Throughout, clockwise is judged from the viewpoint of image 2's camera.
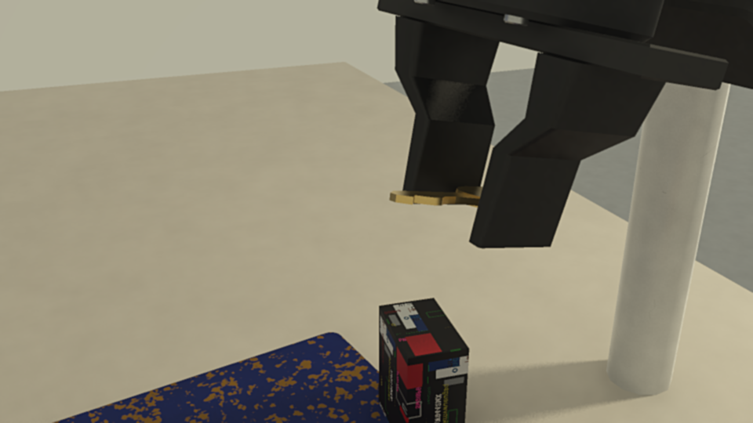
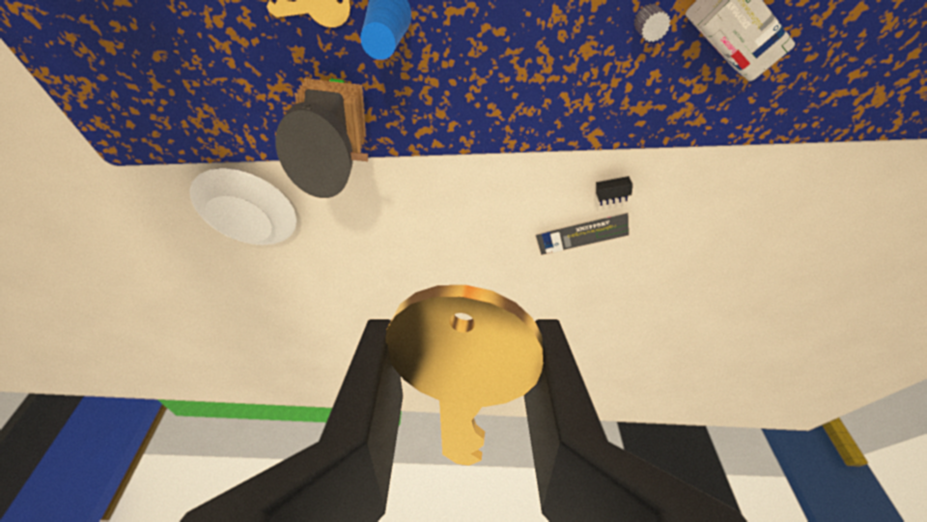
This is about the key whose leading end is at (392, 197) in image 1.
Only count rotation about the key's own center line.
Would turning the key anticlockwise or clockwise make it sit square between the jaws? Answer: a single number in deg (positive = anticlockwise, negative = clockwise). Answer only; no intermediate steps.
9
